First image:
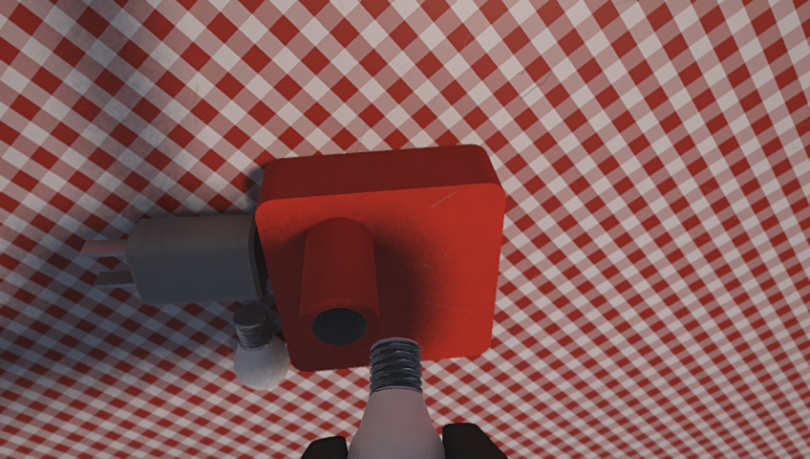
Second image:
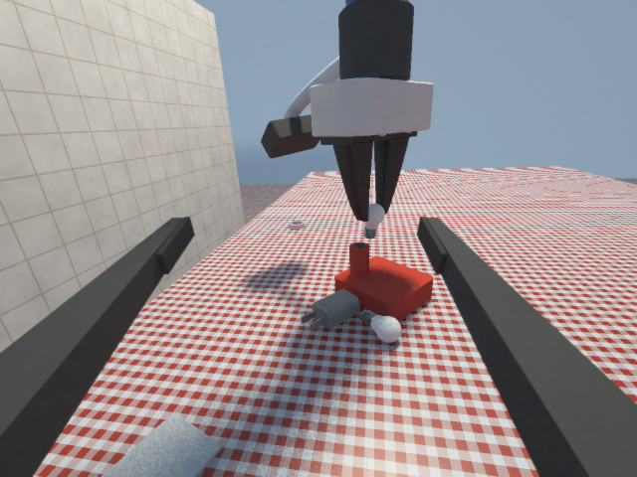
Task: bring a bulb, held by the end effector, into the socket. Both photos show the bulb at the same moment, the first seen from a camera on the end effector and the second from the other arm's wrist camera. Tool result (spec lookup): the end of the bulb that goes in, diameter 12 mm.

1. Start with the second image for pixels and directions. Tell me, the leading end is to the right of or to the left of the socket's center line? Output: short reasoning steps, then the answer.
Leading end at (369, 236), socket at (359, 245)
Gap along the axis ≈ 6.7 mm
Pushed straight in, it lands at (369, 242)
Its miss has a component of 9.8 px to the right
Scale that way ≈ 1.04 px/mm
Offset = 9.8 / 1.04 = 9.4 mm
Answer: Right
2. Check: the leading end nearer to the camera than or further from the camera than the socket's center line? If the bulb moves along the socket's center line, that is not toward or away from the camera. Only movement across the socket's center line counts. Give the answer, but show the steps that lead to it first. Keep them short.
The second image: leading end at (369, 236), socket at (359, 245)
The first image: leading end at (395, 347), socket at (339, 327)
Let g be the gap along the axis, d the offset away from the second image's camera, and s the offset to the right in the second image
s ≈ 9.4 mm
In the second image it looks 9.5 mm out along the axis: 0.92 g + 0.39 d - 0.01 s = 9.5
In the first image it looks 4.9 mm out along the axis: 0.74 g - 0.49 d + 0.46 s = 4.9
Solving: g = 6.7 mm, d = 8.9 mm
Answer: Further
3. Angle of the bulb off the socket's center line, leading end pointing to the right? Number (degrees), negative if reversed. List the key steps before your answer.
Leading end at (369, 236)
30 mm back along its center line: (374, 209)
If it were straight, that would be at (369, 206)
The difference has a component of 4.9 px to the right
At about 1.09 px/mm, that's 4.9 / 1.09 = 4.5 mm
Its rear end leans asin(4.5 / 30) = 9° that way, so its leading end points to the left
Answer: -9
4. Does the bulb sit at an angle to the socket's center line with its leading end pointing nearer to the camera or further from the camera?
Further
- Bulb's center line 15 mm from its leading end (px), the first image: (396, 412)
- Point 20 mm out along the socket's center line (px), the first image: (339, 398)
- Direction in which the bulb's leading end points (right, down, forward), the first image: [-0.02, -0.80, 0.60]
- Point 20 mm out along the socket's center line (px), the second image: (359, 226)
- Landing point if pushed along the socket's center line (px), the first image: (393, 325)
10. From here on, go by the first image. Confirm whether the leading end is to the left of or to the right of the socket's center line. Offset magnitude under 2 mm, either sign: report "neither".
Right
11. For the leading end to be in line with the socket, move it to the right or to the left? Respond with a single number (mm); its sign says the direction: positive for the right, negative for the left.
-12.9
